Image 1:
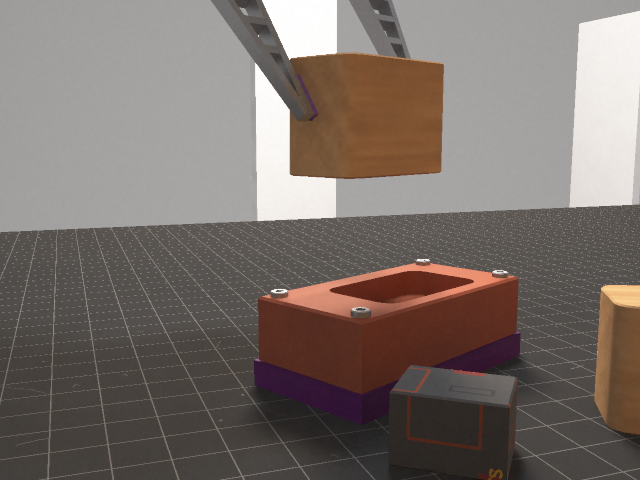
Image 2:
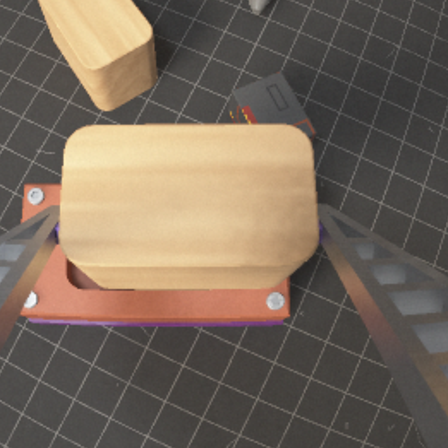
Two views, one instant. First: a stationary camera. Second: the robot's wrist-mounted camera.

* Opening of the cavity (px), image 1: [403, 285]
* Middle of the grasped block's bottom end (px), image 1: [367, 173]
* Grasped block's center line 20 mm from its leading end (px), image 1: [368, 119]
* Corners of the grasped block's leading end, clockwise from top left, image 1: [284, 175], [381, 169], [445, 172], [349, 179]
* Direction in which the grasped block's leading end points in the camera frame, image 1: [0.00, 0.99, 0.15]
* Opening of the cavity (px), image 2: [144, 244]
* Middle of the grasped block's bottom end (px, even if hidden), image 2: [188, 233]
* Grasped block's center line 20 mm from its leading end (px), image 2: [188, 215]
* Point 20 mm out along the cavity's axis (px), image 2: [140, 232]
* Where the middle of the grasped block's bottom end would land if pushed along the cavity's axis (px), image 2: [189, 259]
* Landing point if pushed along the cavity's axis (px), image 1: [366, 289]
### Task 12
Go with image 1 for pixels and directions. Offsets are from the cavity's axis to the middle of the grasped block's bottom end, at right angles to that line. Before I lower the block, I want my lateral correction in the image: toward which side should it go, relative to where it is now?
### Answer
The right.
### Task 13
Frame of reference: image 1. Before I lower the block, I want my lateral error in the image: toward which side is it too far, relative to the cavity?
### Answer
The left.
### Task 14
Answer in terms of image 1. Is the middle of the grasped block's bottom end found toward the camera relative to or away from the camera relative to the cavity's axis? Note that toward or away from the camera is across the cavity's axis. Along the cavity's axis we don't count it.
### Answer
Toward
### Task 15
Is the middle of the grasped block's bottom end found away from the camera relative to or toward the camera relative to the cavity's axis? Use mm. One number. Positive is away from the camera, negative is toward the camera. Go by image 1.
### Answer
-9.0
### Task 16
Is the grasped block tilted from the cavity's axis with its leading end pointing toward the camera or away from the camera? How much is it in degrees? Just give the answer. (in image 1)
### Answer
0°
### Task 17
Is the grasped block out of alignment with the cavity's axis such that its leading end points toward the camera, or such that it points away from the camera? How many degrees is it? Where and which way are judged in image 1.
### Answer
0°
